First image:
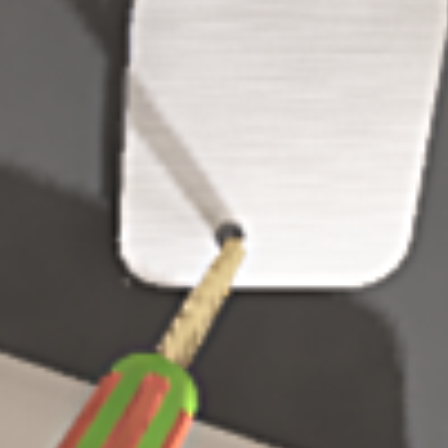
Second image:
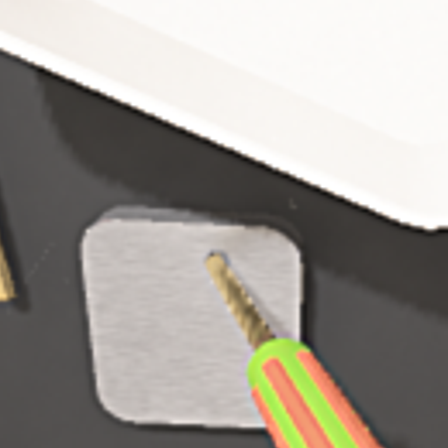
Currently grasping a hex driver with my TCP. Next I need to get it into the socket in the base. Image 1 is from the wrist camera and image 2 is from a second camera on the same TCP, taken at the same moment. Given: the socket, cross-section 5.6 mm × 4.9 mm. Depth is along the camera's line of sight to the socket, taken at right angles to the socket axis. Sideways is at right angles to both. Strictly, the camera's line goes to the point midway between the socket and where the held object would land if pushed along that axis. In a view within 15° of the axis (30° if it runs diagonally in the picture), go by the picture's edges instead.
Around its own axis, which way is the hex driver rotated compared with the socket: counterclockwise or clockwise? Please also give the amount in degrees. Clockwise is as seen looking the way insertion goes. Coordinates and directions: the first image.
Can't tell exactly from this view: somewhere between 28° clockwise and 11° counterclockwise. A closer look or another angle would help.
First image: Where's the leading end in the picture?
(233, 251)
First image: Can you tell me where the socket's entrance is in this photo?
(230, 237)
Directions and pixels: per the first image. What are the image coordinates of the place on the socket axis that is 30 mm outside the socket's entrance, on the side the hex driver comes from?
(261, 292)
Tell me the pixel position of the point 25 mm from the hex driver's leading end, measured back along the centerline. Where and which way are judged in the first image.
(206, 298)
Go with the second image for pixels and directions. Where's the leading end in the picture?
(214, 263)
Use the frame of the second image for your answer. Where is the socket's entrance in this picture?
(217, 262)
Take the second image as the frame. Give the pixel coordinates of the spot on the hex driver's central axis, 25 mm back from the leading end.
(236, 299)
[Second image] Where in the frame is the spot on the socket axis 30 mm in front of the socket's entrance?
(196, 308)
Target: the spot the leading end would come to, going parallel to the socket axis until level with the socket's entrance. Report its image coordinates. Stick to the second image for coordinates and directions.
(217, 257)
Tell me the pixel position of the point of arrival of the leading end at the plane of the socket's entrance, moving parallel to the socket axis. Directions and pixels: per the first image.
(229, 243)
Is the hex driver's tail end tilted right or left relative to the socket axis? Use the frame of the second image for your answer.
right
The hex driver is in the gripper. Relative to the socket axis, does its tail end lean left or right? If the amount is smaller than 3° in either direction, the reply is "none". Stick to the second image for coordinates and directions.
right
